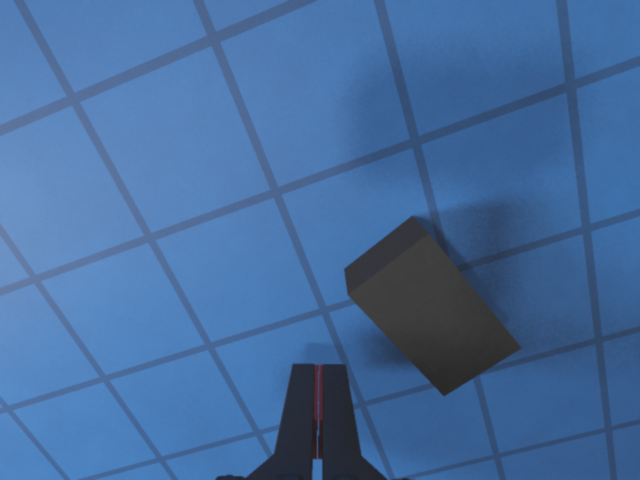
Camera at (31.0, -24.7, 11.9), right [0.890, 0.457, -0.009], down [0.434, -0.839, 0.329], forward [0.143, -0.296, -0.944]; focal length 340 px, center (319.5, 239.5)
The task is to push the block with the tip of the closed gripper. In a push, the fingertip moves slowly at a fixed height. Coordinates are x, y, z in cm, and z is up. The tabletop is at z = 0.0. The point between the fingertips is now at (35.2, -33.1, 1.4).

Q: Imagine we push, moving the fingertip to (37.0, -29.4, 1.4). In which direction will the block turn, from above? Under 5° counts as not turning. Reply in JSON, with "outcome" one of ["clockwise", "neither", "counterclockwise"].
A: {"outcome": "neither"}

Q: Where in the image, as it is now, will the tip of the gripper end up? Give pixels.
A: (413, 325)

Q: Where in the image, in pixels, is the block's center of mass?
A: (428, 306)
